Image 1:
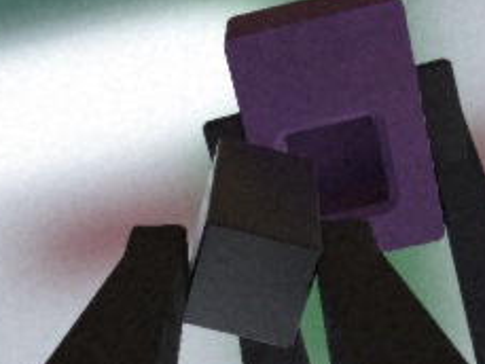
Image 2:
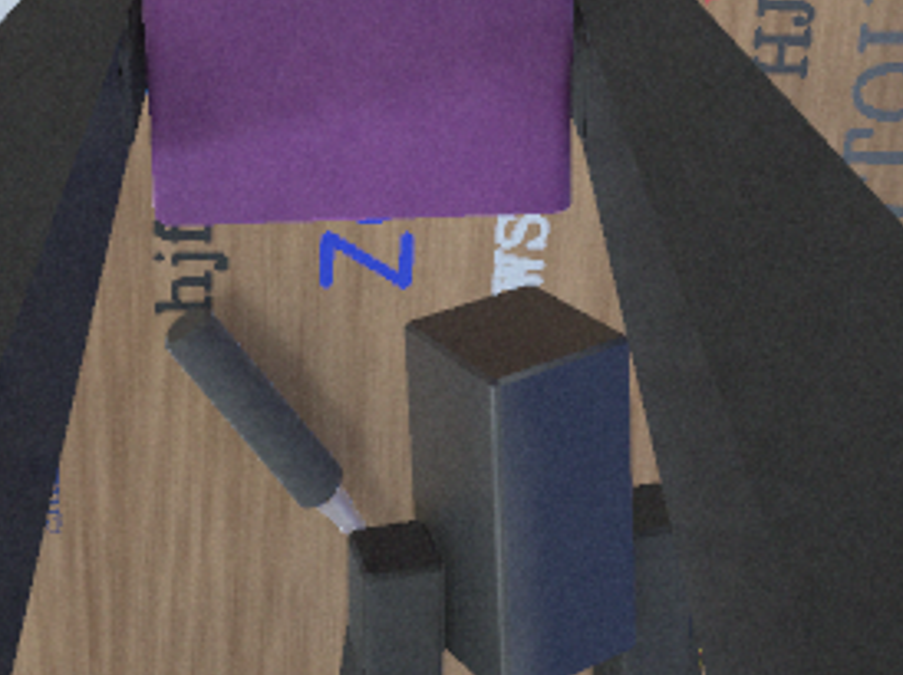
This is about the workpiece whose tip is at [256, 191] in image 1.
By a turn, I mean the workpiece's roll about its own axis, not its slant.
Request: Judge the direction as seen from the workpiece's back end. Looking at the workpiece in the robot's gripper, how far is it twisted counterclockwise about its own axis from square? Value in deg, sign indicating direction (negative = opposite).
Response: -16
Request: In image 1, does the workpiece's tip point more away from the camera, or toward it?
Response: Away
